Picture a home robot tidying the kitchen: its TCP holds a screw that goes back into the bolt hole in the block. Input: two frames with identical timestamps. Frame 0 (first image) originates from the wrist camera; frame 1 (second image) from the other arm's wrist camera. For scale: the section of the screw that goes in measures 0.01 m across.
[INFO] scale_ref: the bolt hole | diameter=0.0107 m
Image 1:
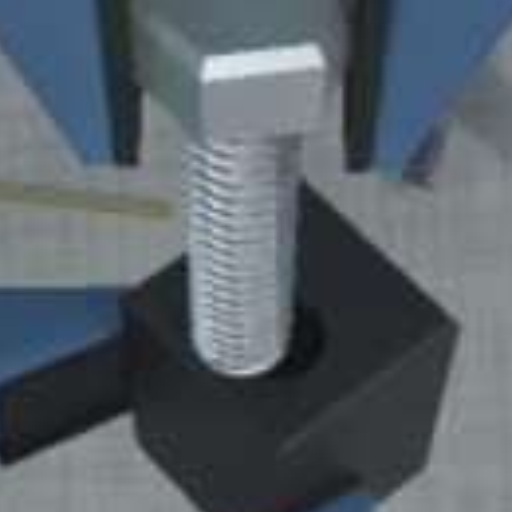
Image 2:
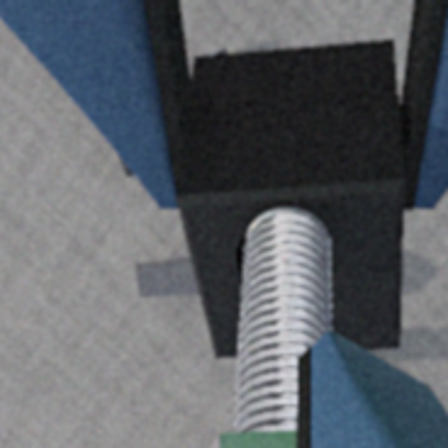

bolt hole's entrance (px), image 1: [274, 335]
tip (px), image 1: [240, 337]
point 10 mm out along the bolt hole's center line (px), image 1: [277, 269]
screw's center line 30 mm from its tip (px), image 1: [242, 98]
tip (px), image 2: [288, 242]
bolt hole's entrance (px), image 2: [280, 260]
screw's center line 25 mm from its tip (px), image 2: [283, 412]
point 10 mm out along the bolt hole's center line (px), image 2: [278, 320]
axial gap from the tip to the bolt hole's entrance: 1 mm
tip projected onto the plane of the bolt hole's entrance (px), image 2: [288, 234]
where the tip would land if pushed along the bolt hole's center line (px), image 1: [240, 346]
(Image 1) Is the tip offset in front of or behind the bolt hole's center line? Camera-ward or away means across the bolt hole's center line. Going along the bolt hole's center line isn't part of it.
in front
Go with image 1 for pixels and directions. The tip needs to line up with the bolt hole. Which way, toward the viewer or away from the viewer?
away
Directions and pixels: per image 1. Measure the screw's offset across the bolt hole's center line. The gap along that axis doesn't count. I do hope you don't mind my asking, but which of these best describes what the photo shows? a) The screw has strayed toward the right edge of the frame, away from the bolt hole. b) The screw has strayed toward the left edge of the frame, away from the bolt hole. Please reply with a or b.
b
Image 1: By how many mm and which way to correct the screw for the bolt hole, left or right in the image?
3 mm right
